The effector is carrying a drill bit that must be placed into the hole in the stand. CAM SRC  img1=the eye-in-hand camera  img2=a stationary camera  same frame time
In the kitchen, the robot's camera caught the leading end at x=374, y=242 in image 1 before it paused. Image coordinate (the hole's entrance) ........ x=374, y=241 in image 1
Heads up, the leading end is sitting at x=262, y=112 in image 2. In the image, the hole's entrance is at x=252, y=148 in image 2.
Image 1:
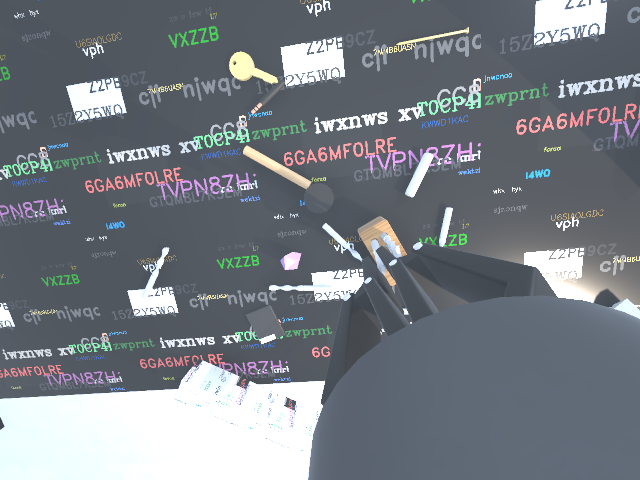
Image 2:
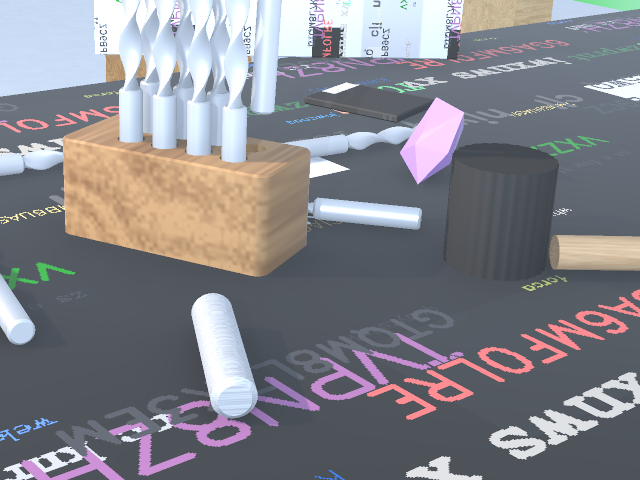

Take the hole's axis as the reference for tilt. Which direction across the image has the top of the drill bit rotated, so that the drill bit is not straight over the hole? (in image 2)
Right
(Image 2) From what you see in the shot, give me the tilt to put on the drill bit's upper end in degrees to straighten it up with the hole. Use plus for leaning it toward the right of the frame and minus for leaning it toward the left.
-2°
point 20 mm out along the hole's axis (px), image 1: x=377, y=246
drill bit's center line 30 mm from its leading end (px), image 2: x=269, y=5
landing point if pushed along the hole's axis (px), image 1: x=372, y=240
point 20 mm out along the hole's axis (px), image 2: x=254, y=79
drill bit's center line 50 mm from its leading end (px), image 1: x=379, y=259
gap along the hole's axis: 10.8 mm
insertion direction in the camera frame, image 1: [0.07, -0.21, 0.98]
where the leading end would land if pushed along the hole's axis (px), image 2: x=260, y=148
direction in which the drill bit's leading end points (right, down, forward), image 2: [-0.08, 0.95, 0.30]
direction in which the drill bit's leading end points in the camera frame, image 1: [0.13, -0.25, 0.96]
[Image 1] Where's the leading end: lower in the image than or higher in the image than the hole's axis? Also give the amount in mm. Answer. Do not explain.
higher, 1.6 mm
